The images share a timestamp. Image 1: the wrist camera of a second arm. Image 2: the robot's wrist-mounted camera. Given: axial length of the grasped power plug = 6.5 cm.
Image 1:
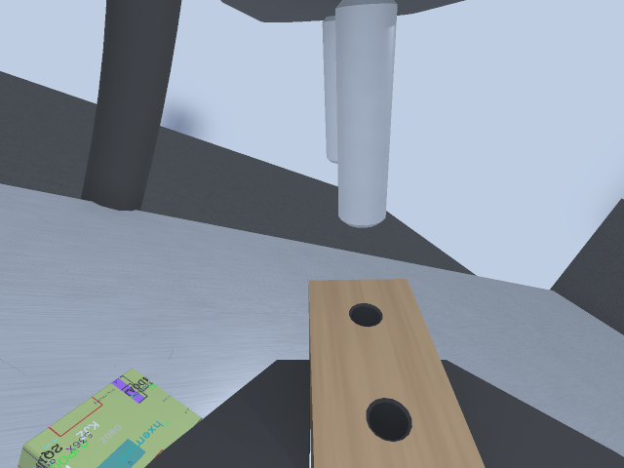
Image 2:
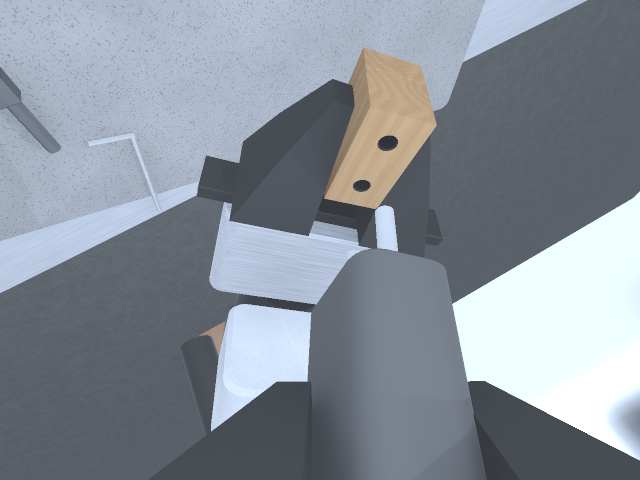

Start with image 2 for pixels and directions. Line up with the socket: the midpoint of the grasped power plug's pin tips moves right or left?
right
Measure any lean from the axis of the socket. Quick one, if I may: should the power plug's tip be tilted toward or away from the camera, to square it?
Toward
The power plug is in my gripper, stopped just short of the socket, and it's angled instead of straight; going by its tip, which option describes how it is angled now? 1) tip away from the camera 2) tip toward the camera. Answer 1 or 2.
1
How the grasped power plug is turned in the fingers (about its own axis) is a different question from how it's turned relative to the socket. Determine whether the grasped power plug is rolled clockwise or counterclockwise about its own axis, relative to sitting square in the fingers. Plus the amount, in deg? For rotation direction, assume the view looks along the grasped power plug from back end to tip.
clockwise, 19°
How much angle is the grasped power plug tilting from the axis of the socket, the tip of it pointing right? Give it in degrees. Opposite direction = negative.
2
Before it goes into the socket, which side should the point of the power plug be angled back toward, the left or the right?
It should be angled back toward the left.
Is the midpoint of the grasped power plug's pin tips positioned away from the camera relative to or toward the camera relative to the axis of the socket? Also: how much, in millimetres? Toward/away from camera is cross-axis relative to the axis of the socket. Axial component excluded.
toward, 4.5 mm
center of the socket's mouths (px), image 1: (375, 358)
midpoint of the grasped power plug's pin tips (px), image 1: (350, 183)
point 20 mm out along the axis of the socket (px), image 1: (390, 248)
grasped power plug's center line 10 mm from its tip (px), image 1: (350, 93)
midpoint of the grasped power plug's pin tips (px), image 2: (367, 233)
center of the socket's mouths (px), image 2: (373, 166)
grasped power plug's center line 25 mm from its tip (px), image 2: (372, 325)
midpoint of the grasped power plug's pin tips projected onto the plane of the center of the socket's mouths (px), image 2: (361, 156)
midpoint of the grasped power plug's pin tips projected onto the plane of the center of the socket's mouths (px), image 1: (340, 347)
